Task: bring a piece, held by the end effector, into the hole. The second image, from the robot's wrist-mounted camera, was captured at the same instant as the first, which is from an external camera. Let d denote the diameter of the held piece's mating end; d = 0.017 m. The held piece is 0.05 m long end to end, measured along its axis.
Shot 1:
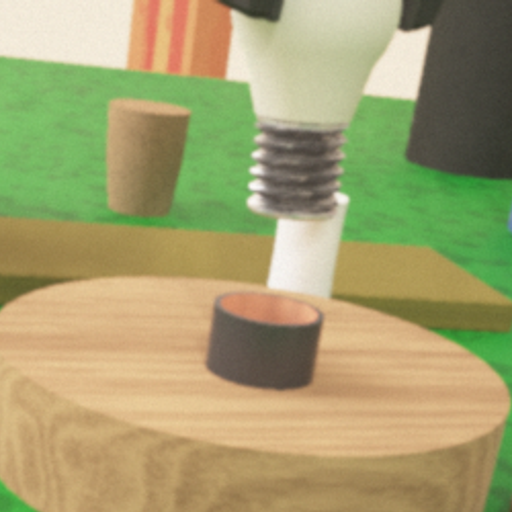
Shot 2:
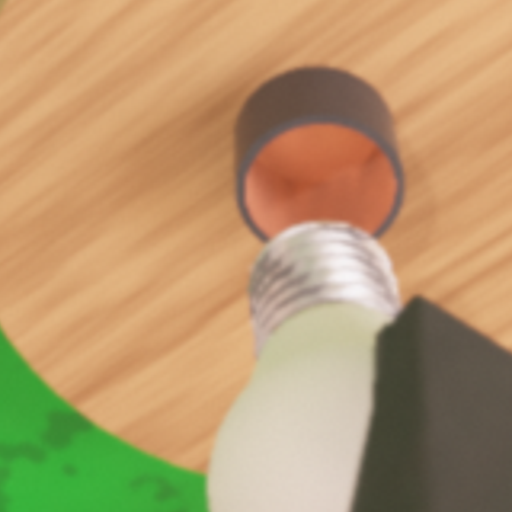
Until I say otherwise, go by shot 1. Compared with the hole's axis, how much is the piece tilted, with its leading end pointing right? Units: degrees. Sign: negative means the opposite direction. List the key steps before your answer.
Leading end at (292, 211)
30 mm back along its center line: (312, 37)
If it were straight, that would be at (320, 38)
The difference has a component of 8.9 px left
At about 5.8 px/mm, that's 8.9 / 5.8 = 1.5 mm
Its back end leans asin(1.5 / 30) = 3° that way, so its leading end points right
Answer: 3
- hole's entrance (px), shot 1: (269, 308)
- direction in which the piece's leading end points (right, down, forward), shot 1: [-0.07, 0.91, 0.42]
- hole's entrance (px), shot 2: (320, 190)
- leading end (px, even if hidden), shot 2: (319, 280)
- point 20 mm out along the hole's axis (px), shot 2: (331, 284)
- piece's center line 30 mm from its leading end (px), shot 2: (351, 449)
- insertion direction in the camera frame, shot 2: [-0.10, -0.63, 0.77]
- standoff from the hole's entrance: 18.5 mm
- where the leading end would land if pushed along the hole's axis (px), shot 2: (310, 193)
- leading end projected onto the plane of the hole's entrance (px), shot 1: (276, 309)
